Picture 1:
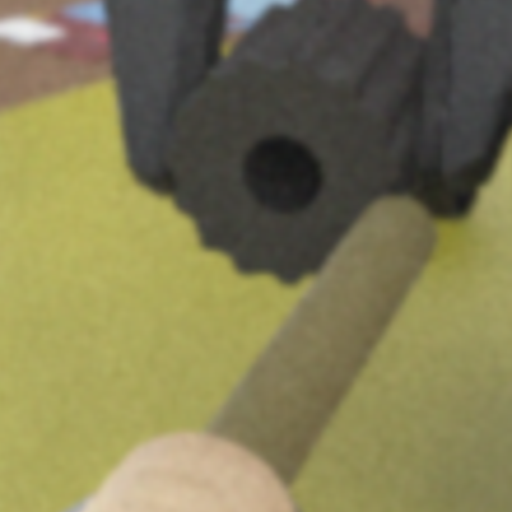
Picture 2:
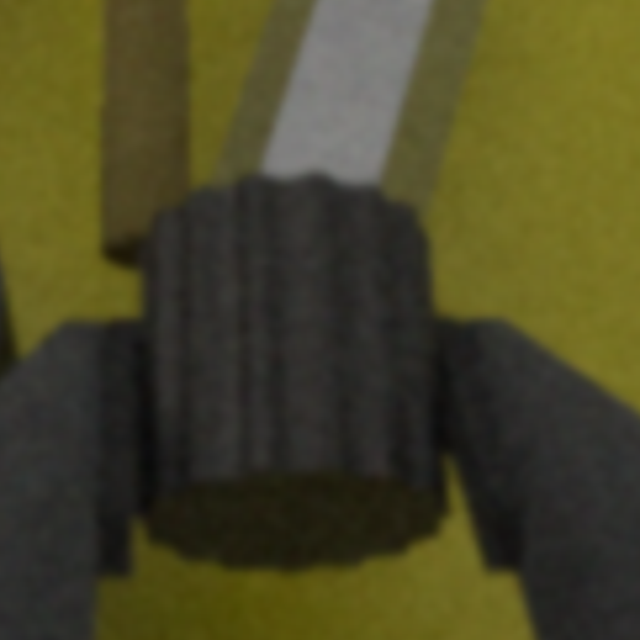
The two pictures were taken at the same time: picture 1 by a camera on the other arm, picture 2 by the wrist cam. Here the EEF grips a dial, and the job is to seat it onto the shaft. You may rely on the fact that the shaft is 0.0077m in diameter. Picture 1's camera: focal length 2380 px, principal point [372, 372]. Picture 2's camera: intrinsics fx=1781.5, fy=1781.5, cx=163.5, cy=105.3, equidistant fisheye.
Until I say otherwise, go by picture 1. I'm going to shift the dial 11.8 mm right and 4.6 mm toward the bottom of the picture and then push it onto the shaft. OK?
Not yet. Swing the dial's tail end 4 degrees toward the bottom of the picture, pivoting on its leading end. Then make that move, and guide it straight on.
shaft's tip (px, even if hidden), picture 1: [398, 233]
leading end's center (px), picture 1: [282, 174]
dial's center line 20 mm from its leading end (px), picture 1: [329, 106]
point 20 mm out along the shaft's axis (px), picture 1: [438, 174]
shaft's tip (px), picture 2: [144, 256]
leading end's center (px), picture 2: [284, 246]
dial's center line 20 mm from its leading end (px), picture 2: [292, 476]
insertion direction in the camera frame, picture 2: [0.00, -0.87, 0.49]
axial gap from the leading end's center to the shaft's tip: 1.6 mm
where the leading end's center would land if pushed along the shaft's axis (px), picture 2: [284, 228]
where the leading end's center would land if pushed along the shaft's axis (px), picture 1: [278, 179]
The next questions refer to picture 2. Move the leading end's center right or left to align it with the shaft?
left
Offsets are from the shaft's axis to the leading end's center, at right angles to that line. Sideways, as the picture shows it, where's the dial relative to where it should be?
Too far right
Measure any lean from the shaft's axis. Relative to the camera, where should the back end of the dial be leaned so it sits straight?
Away from the camera
